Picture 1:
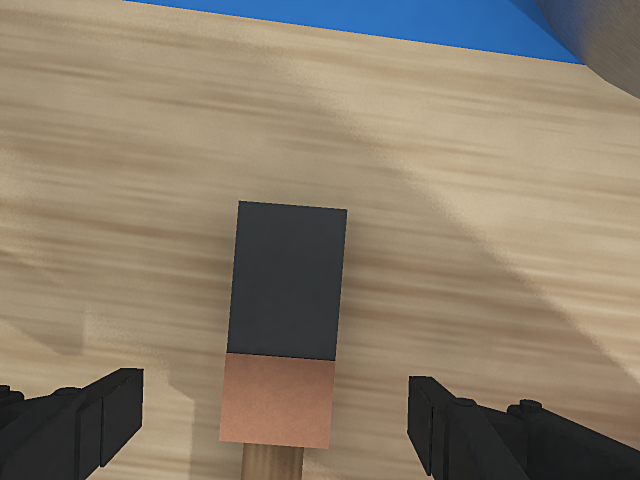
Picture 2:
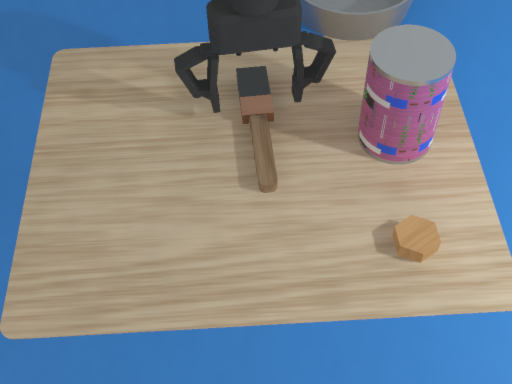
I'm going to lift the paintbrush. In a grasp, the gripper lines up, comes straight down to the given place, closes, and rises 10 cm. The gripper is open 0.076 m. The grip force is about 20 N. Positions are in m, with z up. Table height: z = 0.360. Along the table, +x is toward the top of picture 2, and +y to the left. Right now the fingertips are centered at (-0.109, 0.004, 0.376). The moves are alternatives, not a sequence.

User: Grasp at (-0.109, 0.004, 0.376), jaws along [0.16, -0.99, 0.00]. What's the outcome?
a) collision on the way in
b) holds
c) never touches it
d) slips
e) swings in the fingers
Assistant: c

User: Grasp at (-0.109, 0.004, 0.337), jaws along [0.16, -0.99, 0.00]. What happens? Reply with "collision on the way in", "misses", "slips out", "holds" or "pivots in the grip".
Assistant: collision on the way in

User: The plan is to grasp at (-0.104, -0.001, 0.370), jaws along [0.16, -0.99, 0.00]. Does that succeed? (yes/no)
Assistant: yes
